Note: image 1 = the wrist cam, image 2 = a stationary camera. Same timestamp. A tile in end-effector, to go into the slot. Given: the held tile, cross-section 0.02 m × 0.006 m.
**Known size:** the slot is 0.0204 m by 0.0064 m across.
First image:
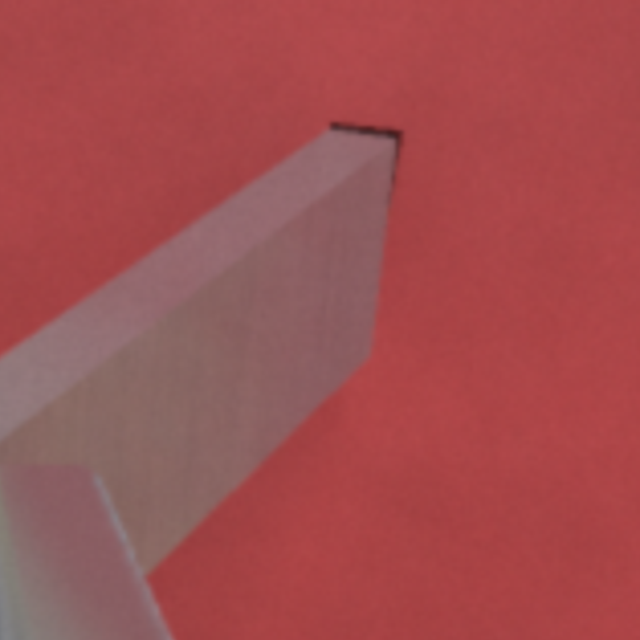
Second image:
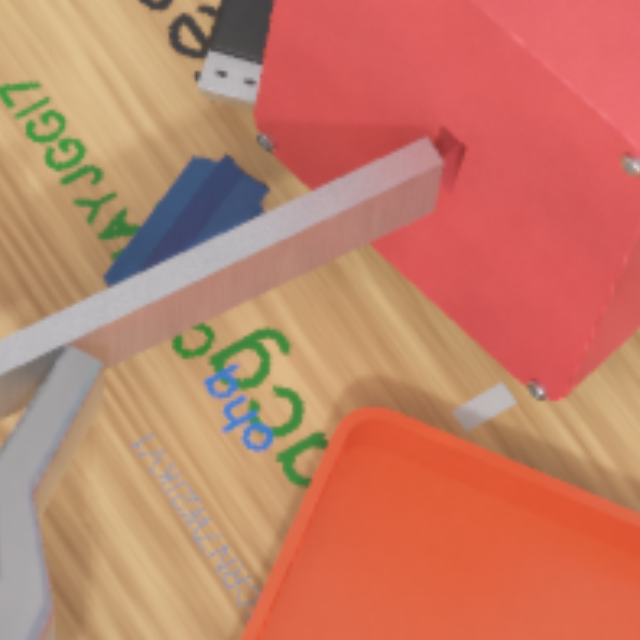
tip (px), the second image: (431, 173)
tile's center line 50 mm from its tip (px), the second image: (190, 289)
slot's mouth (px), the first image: (348, 235)
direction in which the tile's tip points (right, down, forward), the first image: [0.53, -0.38, 0.76]
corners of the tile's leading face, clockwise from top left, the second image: (427, 135), (444, 161), (435, 211), (418, 185)
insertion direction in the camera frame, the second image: [0.73, -0.63, 0.27]
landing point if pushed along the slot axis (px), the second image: (448, 159)
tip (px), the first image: (351, 243)
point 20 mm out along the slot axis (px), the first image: (336, 309)
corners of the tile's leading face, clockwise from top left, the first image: (329, 128), (397, 138), (371, 354), (307, 342)
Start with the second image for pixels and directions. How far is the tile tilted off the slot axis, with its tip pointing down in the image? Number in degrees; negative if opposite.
+15.6
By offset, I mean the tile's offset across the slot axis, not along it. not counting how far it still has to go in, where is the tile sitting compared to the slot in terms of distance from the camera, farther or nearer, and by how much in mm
nearer, 0.8 mm
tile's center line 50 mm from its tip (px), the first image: (112, 443)
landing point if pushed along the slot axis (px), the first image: (353, 228)
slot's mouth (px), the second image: (446, 159)
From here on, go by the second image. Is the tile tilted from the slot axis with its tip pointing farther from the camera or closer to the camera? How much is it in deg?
closer, 5.4°
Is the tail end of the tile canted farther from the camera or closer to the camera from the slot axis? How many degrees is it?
farther, 5.4°
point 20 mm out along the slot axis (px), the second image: (370, 227)
